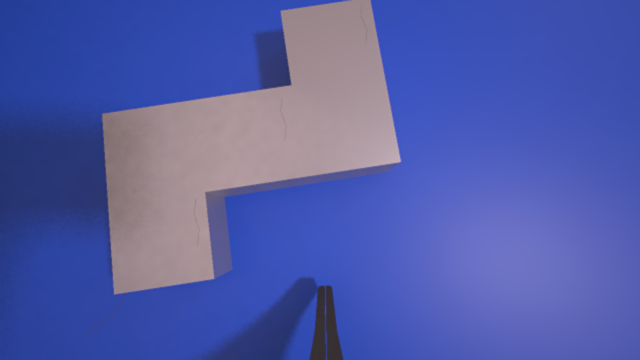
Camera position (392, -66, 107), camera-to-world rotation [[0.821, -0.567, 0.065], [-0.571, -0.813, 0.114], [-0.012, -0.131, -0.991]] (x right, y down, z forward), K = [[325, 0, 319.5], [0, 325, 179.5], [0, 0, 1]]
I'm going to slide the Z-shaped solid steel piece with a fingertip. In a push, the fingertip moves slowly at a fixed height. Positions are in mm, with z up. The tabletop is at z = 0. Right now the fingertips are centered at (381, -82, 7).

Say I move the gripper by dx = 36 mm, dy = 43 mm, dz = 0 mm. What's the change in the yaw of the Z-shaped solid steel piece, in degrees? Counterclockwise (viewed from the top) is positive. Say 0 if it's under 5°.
23
